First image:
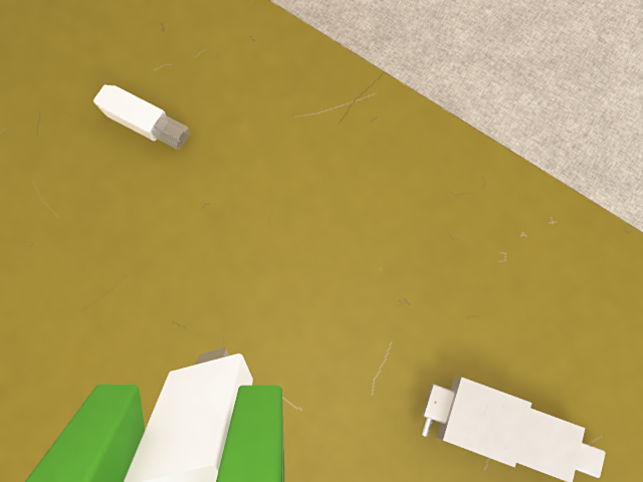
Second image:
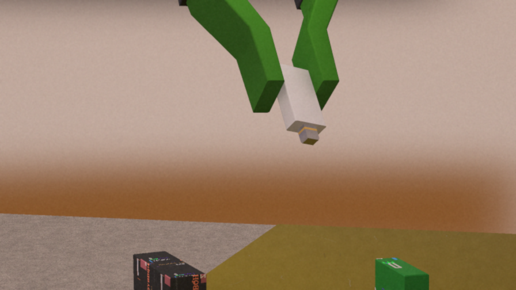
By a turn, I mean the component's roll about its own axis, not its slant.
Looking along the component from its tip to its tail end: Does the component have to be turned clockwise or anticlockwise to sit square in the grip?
anticlockwise
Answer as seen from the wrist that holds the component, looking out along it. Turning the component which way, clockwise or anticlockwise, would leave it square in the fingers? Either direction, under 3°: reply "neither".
clockwise
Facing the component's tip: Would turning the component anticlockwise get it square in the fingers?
yes
